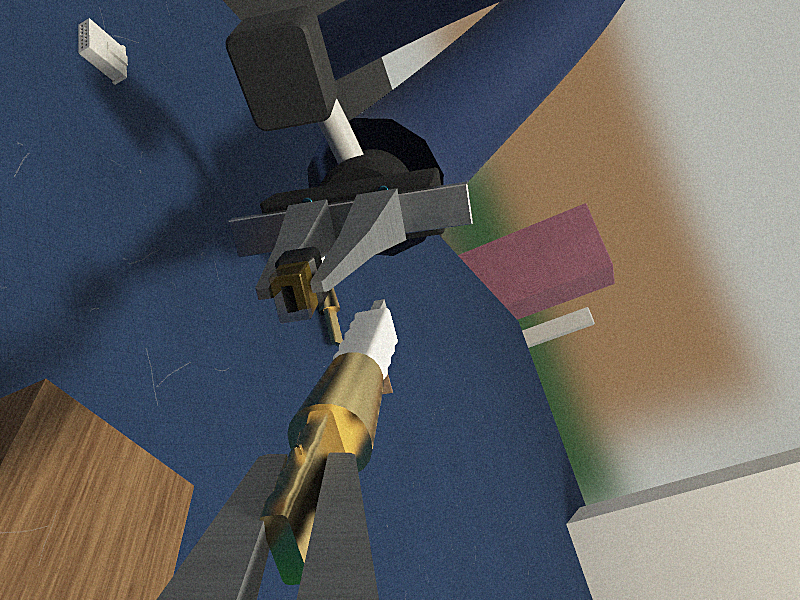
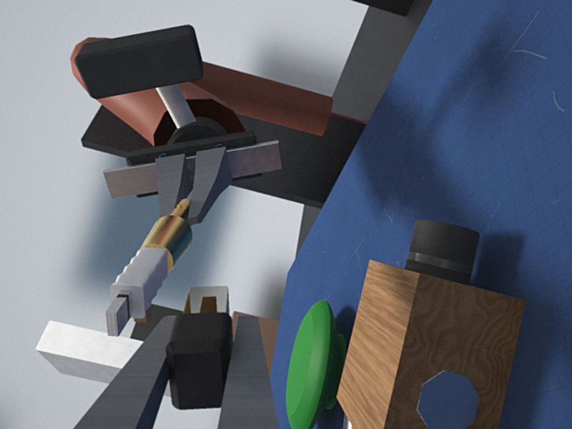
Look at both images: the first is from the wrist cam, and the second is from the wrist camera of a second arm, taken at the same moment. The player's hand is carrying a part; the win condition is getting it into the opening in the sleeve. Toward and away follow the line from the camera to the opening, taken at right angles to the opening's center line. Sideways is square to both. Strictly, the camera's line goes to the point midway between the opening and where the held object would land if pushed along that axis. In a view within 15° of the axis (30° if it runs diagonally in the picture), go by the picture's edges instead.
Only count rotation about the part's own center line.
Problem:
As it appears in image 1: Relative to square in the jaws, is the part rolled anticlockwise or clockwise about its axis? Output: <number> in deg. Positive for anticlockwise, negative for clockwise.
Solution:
12

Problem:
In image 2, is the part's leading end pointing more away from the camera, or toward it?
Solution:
toward

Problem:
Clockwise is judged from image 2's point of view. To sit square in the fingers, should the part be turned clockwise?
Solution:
no

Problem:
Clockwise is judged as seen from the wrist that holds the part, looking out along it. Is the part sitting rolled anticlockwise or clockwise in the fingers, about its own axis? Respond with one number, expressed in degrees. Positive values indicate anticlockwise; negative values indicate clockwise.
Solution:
12
